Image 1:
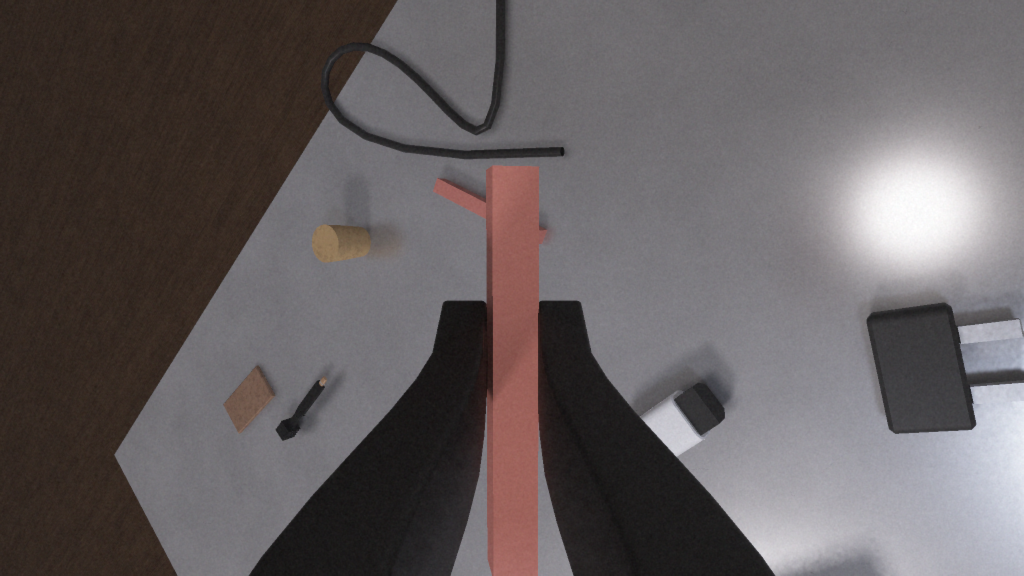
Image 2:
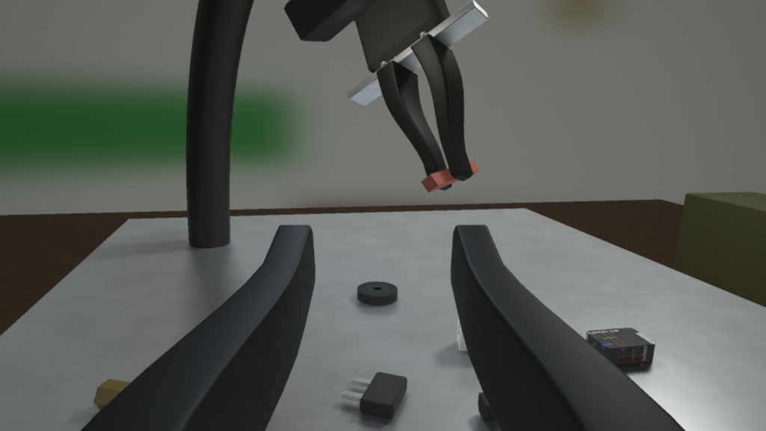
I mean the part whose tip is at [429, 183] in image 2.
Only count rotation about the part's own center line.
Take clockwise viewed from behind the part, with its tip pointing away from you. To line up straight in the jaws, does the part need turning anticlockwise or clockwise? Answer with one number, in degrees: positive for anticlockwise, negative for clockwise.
+10
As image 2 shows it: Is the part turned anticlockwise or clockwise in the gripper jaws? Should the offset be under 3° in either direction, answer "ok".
Anticlockwise
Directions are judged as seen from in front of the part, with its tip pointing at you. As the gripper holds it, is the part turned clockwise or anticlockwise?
Anticlockwise
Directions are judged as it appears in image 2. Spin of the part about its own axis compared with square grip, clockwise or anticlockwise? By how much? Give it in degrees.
Anticlockwise, 10°
